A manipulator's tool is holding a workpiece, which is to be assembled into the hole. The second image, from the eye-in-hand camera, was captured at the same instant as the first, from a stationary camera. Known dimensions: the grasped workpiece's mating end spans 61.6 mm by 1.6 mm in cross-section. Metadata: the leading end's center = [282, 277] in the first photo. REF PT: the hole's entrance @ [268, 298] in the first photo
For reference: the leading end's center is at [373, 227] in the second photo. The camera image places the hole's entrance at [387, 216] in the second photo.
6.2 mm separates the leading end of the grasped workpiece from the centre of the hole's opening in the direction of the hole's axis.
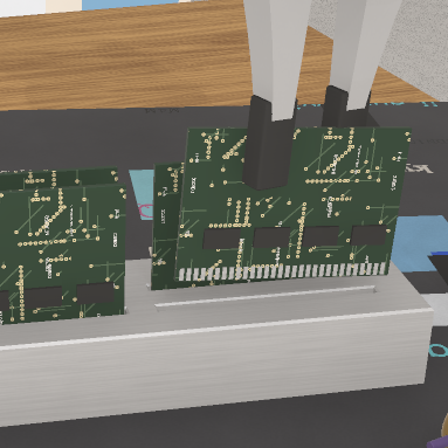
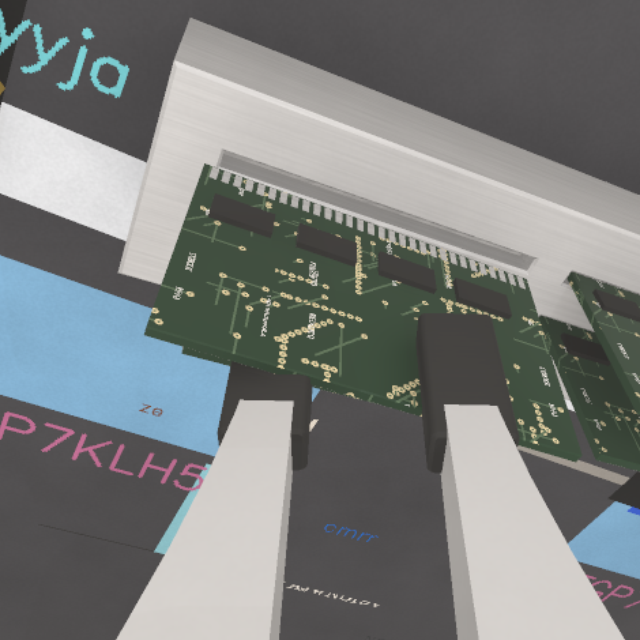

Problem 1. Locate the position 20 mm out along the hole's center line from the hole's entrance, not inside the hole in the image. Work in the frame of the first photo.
[273, 233]
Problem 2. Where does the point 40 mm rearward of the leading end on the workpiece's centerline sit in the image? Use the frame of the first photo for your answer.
[300, 140]
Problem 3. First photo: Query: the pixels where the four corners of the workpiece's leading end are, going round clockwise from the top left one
[177, 279], [382, 273], [384, 275], [178, 282]
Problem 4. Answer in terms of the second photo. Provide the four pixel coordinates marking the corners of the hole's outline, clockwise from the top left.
[223, 152], [535, 260], [527, 272], [218, 167]
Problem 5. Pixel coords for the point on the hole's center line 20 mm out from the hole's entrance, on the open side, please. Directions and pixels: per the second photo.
[399, 277]
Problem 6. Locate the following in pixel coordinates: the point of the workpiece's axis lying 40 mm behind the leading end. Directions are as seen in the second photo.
[378, 382]
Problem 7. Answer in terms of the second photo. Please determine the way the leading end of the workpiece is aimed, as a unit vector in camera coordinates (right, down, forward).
[0.00, -0.63, 0.78]
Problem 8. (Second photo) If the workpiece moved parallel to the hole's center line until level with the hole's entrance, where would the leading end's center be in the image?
[370, 210]
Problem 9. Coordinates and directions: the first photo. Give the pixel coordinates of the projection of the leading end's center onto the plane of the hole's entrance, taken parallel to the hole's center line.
[281, 297]
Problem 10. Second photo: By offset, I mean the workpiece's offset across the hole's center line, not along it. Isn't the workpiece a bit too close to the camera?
Yes
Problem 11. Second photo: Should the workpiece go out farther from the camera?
Yes
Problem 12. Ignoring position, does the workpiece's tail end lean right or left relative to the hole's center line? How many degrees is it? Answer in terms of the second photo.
Left, 3.9°
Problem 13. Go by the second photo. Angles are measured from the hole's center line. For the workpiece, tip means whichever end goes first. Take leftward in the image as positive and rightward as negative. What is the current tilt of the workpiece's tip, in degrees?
-3.9°
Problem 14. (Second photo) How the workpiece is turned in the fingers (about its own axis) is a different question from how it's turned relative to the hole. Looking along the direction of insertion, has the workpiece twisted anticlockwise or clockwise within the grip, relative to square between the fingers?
clockwise
